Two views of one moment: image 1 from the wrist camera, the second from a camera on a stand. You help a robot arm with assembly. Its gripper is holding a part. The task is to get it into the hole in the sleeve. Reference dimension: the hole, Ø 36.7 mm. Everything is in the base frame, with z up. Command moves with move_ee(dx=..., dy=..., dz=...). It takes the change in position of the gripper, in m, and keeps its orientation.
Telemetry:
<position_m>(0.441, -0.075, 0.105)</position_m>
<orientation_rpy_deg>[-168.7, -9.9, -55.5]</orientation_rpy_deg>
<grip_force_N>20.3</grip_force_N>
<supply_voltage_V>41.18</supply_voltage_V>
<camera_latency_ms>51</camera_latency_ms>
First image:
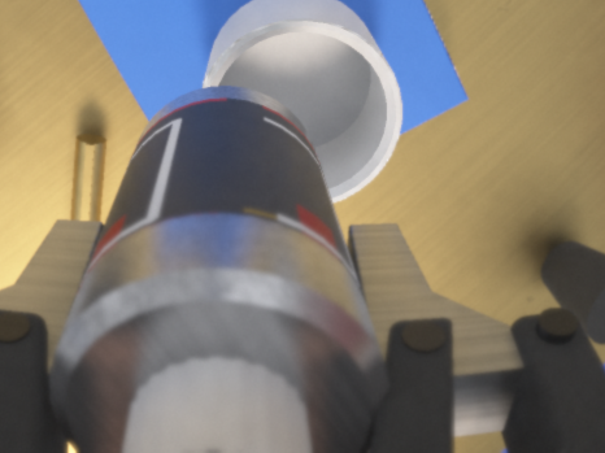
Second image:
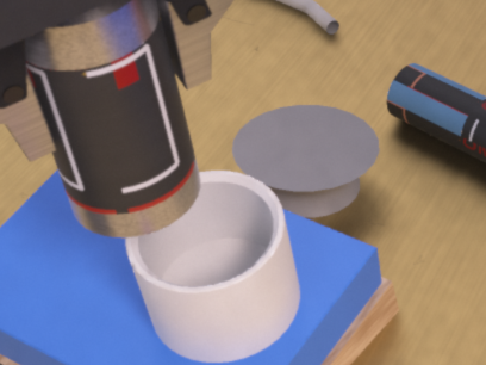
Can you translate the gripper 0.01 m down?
move_ee(dx=0.000, dy=0.000, dz=-0.010)
